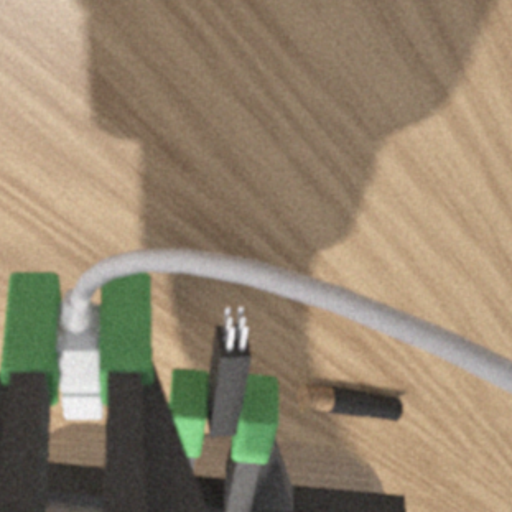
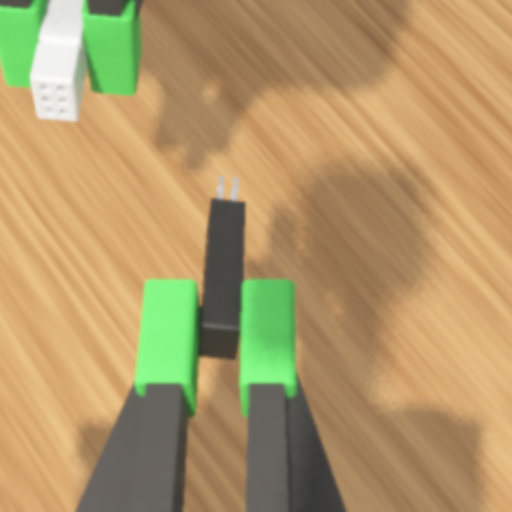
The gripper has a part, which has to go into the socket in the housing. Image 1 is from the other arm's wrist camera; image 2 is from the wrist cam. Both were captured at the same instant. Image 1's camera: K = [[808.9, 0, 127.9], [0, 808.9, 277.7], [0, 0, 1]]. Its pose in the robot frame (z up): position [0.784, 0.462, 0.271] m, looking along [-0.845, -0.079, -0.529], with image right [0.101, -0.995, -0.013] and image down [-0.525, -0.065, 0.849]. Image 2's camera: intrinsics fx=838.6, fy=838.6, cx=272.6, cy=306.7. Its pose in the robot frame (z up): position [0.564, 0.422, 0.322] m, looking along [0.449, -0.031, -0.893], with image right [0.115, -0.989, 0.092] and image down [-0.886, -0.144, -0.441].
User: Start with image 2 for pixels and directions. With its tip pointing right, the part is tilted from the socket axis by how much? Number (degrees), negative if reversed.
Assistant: 1.2
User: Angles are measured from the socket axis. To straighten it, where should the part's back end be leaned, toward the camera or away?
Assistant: It should be leaned away from the camera.
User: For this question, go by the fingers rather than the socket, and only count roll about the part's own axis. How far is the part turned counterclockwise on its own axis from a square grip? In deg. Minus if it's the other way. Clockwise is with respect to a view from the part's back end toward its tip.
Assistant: -8.7
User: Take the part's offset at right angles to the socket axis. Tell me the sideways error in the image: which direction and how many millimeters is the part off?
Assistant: Right, 30.4 mm
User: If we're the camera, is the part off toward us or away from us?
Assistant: away from us
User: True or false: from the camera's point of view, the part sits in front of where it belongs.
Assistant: False
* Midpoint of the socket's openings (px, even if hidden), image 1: (84, 396)
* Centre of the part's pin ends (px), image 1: (236, 316)
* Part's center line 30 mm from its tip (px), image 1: (222, 407)
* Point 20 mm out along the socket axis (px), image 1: (88, 446)
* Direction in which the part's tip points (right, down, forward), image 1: [0.01, -0.70, -0.71]
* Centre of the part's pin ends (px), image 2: (227, 188)
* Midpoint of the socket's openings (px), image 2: (54, 100)
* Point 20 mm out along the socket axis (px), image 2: (35, 197)
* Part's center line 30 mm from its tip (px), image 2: (220, 318)
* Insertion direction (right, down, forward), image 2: [0.00, -0.85, 0.53]
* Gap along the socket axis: 0.5 mm
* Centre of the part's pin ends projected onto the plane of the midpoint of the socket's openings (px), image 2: (227, 186)
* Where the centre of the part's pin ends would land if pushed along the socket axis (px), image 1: (237, 315)
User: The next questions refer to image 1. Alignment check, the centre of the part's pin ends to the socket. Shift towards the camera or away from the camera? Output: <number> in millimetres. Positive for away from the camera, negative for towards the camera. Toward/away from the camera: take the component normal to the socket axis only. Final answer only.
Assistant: -20.2
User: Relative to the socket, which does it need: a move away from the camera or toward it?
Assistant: toward
